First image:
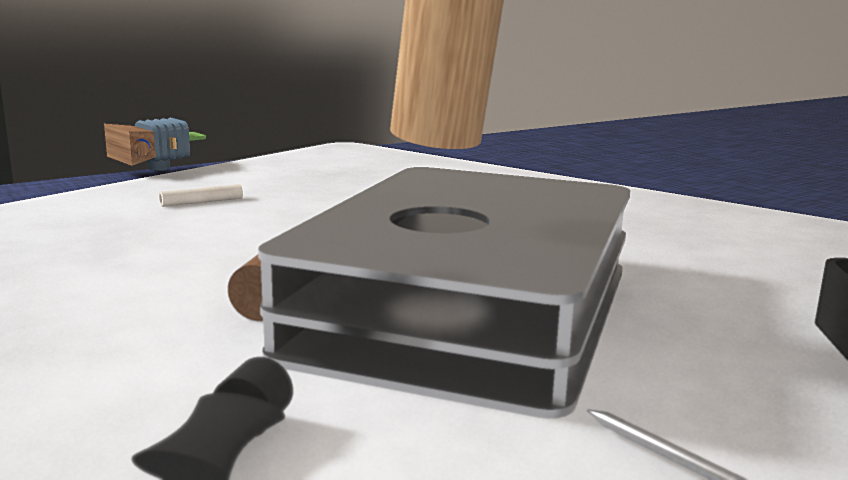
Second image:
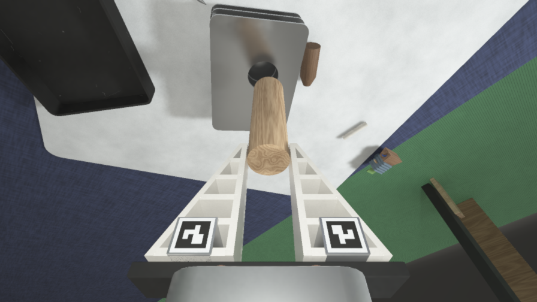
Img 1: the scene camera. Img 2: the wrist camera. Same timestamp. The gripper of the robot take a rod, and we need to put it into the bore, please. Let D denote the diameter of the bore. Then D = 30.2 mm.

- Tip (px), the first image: [435, 134]
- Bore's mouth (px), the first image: [439, 219]
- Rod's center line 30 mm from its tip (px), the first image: [450, 30]
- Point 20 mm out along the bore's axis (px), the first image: [441, 153]
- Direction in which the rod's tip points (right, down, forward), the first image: [-0.13, 0.91, 0.39]
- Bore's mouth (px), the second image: [263, 76]
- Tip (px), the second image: [268, 90]
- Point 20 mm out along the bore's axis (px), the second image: [265, 87]
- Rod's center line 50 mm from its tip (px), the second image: [268, 121]
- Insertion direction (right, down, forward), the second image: [-0.12, -0.71, 0.69]
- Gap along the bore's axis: 25.2 mm
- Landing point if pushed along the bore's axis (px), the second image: [265, 76]
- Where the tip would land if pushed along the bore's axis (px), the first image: [433, 217]
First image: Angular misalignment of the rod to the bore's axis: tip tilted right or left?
Left
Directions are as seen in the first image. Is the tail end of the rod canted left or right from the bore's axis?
Right
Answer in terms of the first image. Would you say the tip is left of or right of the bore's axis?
Left
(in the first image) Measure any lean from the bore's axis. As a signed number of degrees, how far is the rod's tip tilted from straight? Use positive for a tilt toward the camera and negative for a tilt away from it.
-6°
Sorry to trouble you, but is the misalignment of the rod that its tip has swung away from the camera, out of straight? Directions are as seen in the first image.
Yes
